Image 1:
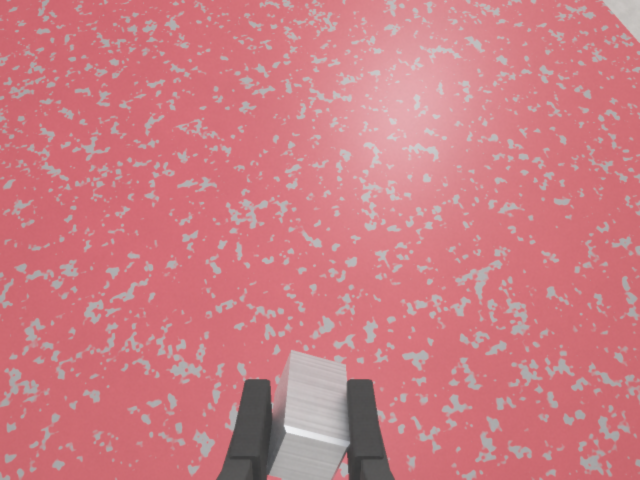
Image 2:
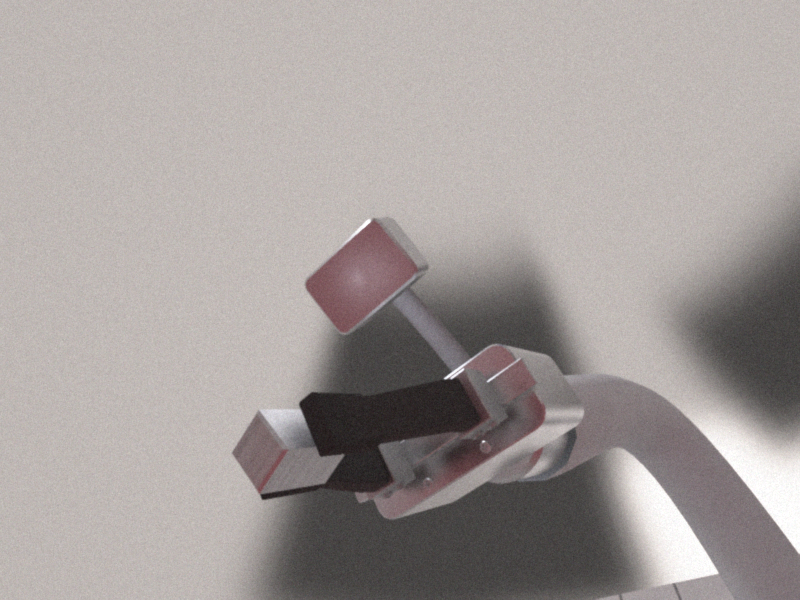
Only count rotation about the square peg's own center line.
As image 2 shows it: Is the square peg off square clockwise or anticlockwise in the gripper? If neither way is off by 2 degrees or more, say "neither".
anticlockwise

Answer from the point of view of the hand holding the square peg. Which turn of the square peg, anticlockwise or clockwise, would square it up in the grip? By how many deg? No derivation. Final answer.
18.5 degrees anticlockwise

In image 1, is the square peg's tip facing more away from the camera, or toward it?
away

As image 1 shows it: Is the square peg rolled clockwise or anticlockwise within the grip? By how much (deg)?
18.5 degrees clockwise

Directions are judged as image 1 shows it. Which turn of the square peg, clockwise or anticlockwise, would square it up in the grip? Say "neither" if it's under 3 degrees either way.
anticlockwise
